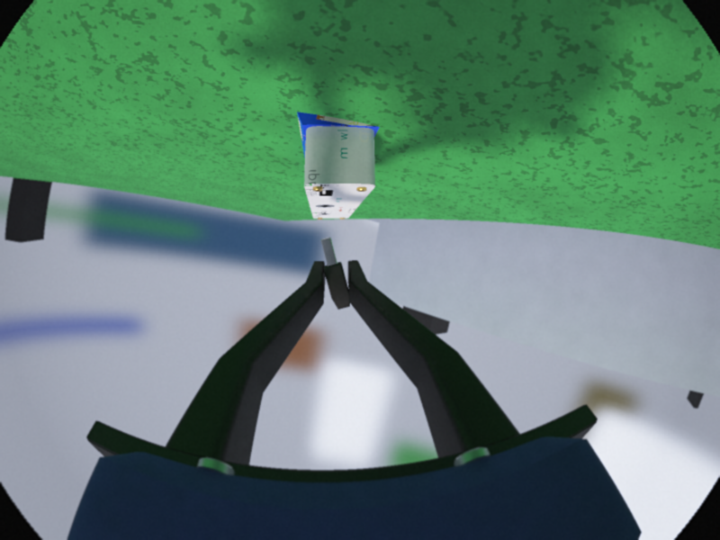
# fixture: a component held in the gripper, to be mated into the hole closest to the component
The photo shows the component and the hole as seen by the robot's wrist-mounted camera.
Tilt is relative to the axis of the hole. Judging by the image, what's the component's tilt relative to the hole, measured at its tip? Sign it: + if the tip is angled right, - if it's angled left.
-14°
